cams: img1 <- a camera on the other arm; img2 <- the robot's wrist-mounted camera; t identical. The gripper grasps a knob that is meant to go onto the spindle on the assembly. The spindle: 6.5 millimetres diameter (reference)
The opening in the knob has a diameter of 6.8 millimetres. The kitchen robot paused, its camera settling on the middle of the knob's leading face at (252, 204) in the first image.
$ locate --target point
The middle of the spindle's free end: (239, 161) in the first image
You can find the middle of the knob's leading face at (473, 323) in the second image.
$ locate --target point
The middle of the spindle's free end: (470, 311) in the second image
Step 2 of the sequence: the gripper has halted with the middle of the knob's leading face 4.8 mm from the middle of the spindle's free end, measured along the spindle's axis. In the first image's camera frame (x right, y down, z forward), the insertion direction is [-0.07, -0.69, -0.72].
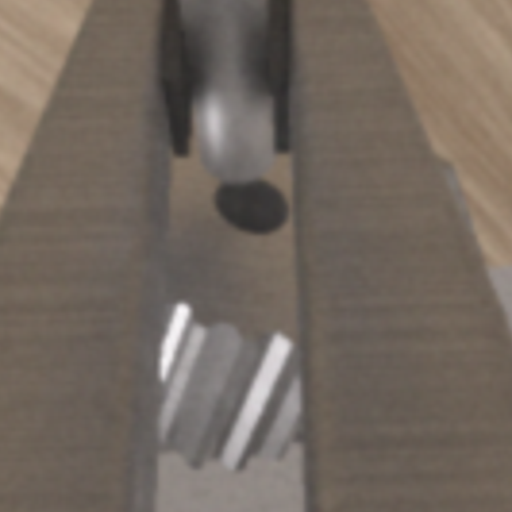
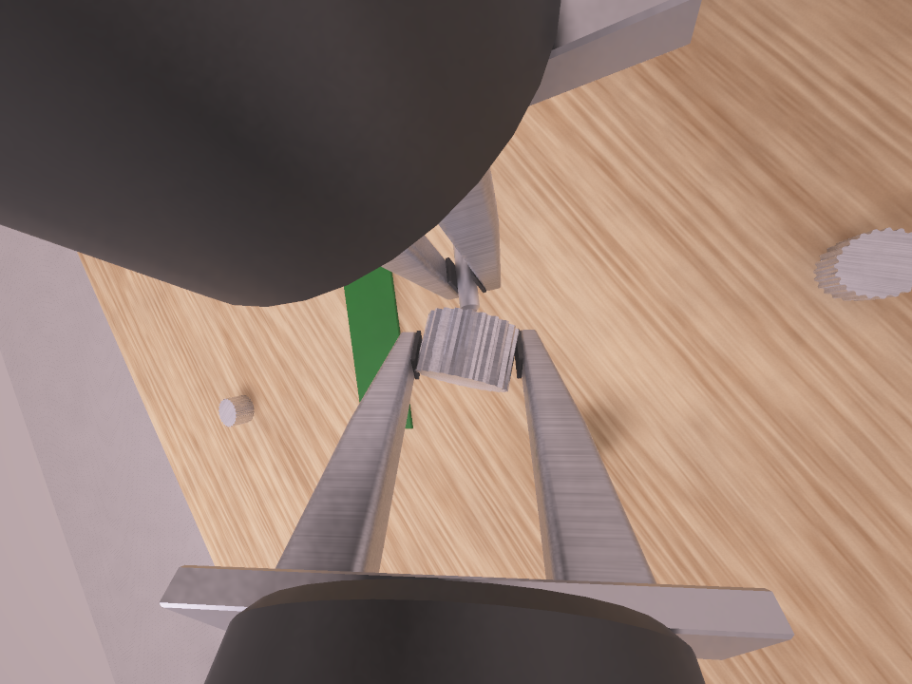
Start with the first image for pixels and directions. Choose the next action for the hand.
Tilt the knob's back end 18° right and 4° to the far side, pivoting on its leading end. Move the knob 0.7 mm left and 1.0 mm to the far side. Then slide it straight on.
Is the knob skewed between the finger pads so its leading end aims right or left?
Right
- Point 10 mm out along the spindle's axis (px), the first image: (246, 231)
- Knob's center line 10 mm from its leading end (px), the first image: (224, 275)
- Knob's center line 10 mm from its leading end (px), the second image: (467, 354)
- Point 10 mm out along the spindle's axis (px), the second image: (473, 340)
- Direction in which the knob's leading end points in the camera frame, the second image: [0.22, -0.96, 0.19]
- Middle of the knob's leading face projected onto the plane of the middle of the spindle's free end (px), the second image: (471, 309)
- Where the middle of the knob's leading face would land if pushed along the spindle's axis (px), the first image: (248, 169)
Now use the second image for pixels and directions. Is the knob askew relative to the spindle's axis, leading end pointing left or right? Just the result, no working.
Right
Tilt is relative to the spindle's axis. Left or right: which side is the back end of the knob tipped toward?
Left
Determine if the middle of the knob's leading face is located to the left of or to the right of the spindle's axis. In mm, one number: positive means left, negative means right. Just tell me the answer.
-0.5
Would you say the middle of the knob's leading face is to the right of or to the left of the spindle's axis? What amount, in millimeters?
0.5 mm right
